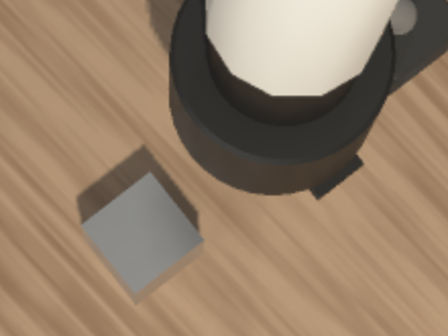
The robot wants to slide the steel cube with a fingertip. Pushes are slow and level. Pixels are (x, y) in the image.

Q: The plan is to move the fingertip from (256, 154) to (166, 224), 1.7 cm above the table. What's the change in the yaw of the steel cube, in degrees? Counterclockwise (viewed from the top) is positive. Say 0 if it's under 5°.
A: 0
